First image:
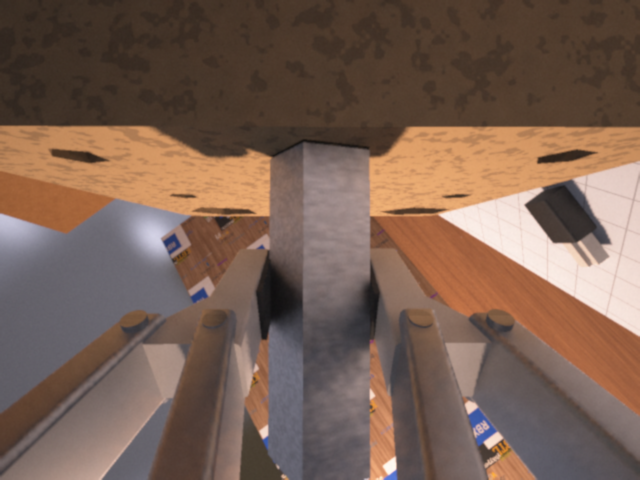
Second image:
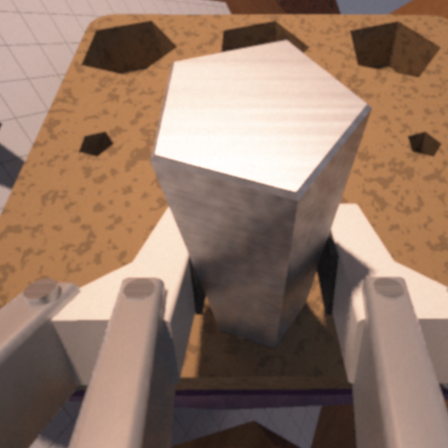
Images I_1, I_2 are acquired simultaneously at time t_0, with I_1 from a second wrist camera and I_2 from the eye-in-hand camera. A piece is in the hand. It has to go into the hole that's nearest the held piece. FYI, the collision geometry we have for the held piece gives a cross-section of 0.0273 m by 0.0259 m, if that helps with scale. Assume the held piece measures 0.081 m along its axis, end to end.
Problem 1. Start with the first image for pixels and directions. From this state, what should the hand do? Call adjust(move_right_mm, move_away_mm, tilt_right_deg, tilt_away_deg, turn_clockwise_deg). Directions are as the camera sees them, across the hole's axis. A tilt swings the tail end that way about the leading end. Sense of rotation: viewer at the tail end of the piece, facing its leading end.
adjust(0.0, 0.1, 0, 0, 0)
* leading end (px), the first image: (322, 157)
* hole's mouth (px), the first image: (322, 156)
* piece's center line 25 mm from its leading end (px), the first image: (322, 248)
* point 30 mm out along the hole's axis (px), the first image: (322, 266)
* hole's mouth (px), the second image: (259, 302)
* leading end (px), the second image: (259, 302)
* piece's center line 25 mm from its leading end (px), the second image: (259, 272)
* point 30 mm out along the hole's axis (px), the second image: (258, 264)
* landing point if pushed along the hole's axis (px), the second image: (259, 302)
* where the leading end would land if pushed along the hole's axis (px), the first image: (322, 156)
